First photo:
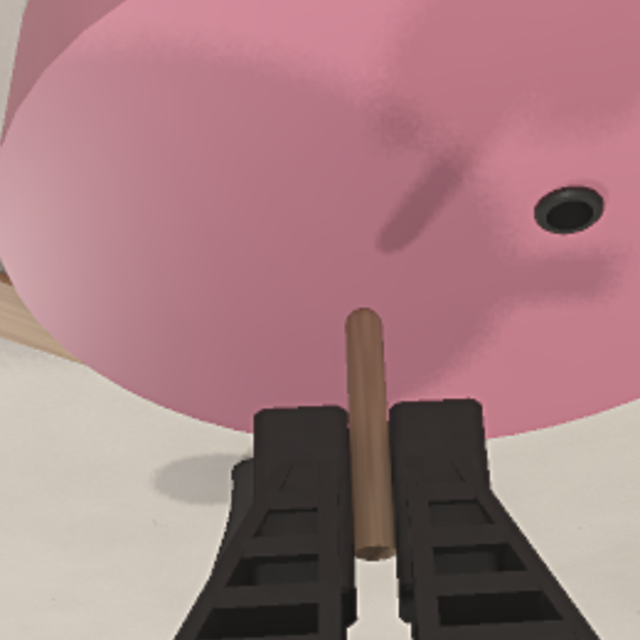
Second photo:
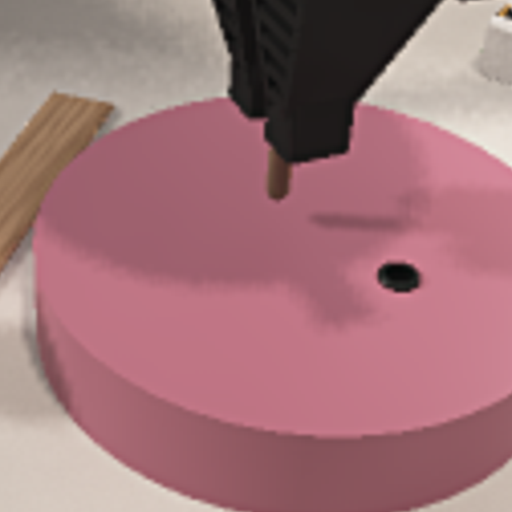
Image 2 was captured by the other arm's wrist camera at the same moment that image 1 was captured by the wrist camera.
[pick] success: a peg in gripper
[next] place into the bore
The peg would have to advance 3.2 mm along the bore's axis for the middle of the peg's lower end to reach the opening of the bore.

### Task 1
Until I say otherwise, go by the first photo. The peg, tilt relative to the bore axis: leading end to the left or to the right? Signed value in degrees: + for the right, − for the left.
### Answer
0

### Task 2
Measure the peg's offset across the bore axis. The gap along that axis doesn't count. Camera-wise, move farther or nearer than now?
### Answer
Nearer

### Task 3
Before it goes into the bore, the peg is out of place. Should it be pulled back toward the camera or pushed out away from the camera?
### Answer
Pulled back

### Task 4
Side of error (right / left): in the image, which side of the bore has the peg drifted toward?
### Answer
Left

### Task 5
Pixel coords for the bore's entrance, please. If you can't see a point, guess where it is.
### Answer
(569, 215)

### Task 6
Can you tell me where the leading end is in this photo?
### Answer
(362, 310)

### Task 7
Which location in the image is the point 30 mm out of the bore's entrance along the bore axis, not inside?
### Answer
(613, 459)

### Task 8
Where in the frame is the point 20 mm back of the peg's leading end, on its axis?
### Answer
(370, 463)

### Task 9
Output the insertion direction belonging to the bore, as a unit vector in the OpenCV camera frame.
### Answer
[-0.06, -0.85, 0.52]

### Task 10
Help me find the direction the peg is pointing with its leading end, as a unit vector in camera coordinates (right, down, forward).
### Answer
[-0.06, -0.85, 0.52]

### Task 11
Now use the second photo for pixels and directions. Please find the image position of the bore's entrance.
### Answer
(399, 273)

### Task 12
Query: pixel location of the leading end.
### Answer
(277, 198)

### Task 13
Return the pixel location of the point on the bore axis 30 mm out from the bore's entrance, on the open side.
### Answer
(424, 128)

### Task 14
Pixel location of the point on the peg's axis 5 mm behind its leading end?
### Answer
(279, 175)

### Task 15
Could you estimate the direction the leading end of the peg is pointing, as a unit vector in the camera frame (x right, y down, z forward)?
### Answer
[-0.11, 0.79, 0.60]

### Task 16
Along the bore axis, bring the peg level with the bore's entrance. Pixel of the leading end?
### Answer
(275, 212)

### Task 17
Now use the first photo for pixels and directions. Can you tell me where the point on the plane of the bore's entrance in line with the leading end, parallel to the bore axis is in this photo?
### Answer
(361, 288)

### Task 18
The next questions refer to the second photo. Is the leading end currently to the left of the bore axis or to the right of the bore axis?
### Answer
left
